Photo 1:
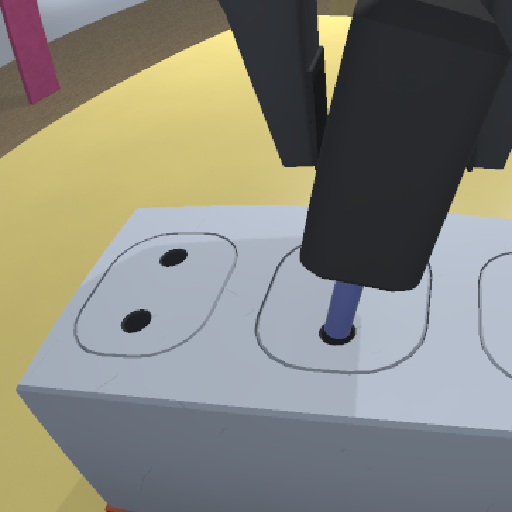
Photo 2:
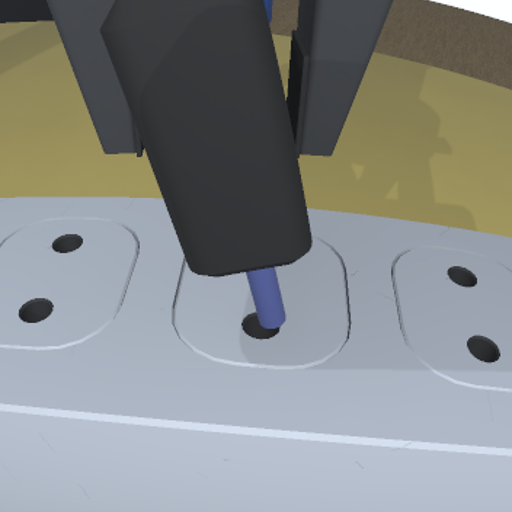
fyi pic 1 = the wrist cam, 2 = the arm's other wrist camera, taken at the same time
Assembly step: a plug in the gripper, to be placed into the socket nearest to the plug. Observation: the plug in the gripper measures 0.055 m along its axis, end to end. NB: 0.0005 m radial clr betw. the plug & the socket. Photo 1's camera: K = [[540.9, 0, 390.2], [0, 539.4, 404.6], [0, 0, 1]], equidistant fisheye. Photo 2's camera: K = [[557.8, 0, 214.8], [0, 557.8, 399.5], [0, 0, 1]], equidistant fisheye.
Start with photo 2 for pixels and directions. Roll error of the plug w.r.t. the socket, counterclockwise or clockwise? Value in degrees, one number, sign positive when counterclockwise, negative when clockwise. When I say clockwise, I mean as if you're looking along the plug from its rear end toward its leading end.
6
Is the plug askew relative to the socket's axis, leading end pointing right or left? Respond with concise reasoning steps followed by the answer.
Leading end at (269, 283)
30 mm back along its center line: (229, 127)
If it were straight, that would be at (283, 123)
The difference has a component of 53.7 px left
At about 7.18 px/mm, that's 53.7 / 7.18 = 7.5 mm
Its rear end leans asin(7.5 / 30) = 14° that way, so its leading end points right
Answer: right
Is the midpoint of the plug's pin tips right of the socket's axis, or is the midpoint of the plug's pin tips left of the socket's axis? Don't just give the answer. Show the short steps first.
Leading end at (269, 283), socket at (263, 286)
Gap along the axis ≈ 0.6 mm
Pushed straight in, it lands at (269, 285)
Its miss has a component of 5.5 px right
Scale that way ≈ 5.77 px/mm
Offset = 5.5 / 5.77 = 1.0 mm
Answer: right
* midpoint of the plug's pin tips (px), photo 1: (340, 293)
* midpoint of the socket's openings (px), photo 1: (346, 294)
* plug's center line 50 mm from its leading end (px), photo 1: (421, 16)
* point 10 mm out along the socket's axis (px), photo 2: (267, 240)
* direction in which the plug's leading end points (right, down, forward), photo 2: [0.25, 0.59, 0.77]
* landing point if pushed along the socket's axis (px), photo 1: (341, 296)
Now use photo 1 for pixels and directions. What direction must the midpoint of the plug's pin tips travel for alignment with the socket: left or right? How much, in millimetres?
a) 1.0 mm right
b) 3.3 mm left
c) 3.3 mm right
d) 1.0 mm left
a
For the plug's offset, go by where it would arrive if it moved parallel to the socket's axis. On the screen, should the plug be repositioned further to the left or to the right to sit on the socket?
It should be repositioned further to the right.
